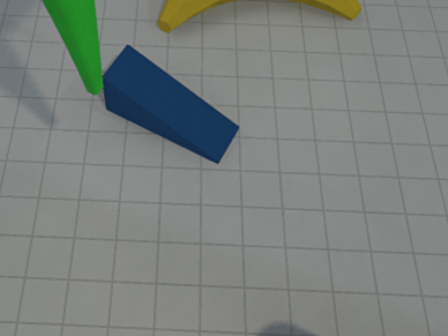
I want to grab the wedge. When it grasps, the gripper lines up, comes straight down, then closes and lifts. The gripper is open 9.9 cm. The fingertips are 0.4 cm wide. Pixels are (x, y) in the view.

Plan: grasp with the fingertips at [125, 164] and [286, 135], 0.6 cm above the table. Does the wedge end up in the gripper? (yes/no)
no
